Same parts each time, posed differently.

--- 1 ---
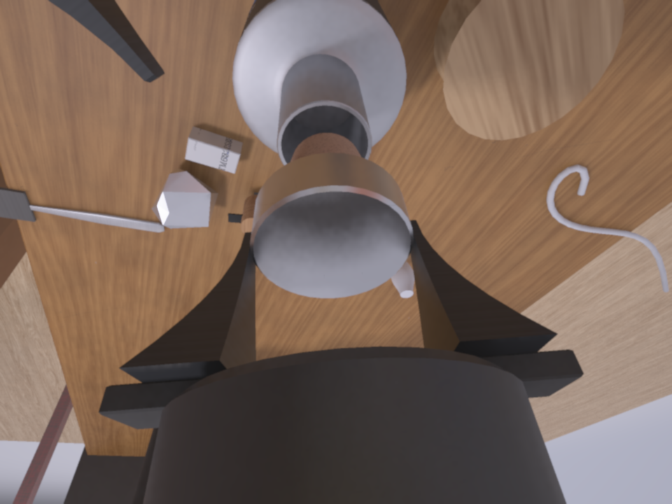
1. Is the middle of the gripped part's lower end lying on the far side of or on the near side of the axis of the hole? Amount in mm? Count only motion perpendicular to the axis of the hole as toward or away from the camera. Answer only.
0.0 mm

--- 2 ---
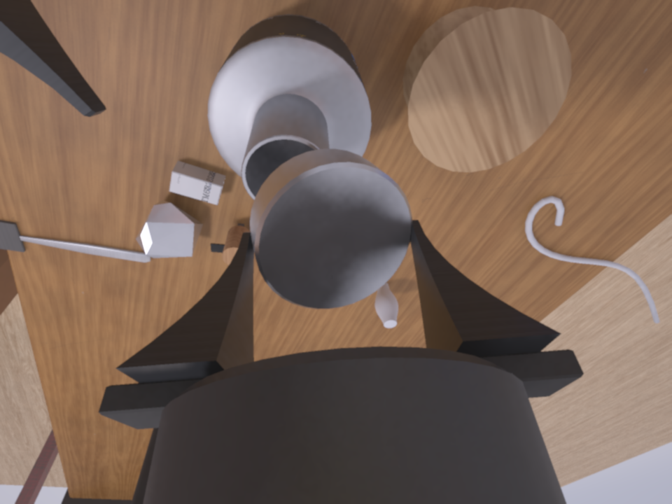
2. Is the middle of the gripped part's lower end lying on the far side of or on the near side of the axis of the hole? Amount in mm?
2.4 mm to the near side

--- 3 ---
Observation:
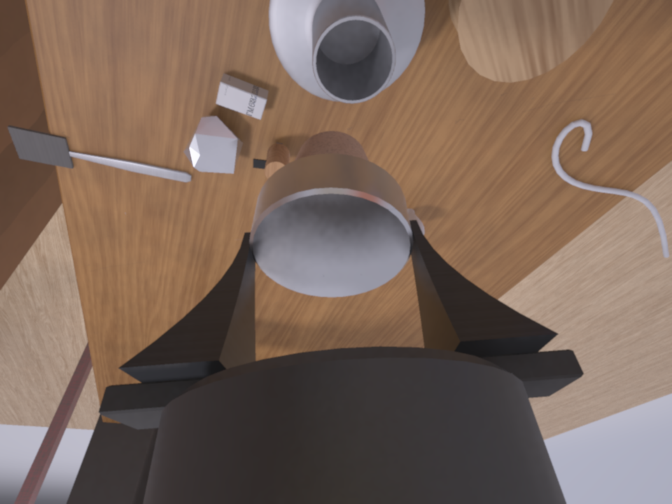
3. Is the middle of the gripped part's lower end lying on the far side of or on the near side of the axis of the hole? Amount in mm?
12.0 mm to the far side
